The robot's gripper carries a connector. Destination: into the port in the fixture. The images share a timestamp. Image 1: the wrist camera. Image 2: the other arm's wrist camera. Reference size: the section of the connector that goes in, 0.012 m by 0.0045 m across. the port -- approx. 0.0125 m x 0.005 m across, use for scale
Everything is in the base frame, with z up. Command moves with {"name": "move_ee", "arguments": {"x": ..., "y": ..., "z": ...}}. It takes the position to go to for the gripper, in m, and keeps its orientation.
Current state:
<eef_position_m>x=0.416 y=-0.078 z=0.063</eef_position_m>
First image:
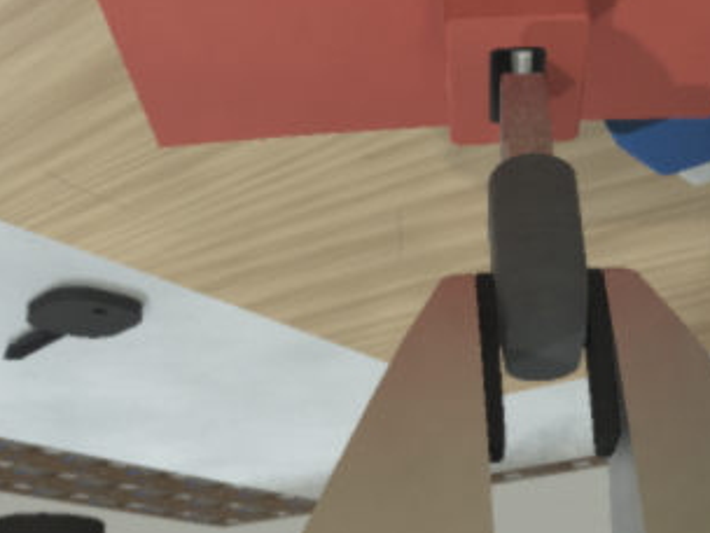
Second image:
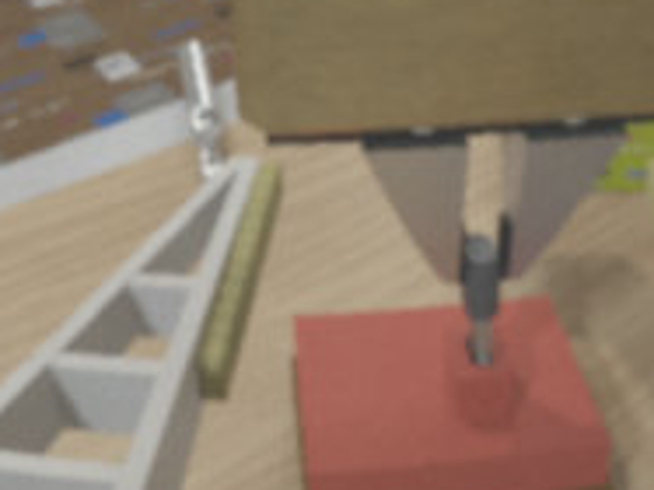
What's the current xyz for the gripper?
x=0.416 y=-0.078 z=0.063
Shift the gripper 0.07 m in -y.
{"name": "move_ee", "arguments": {"x": 0.416, "y": -0.148, "z": 0.063}}
